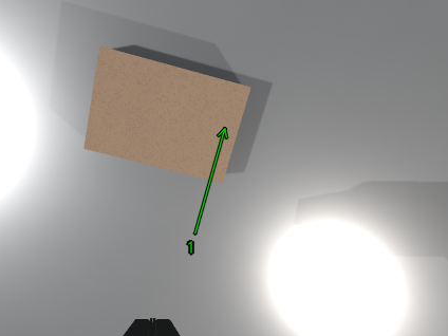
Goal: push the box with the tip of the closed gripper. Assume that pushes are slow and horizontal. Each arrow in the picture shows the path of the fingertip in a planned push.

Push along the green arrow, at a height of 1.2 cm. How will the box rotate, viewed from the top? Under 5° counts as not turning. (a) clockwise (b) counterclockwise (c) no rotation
b
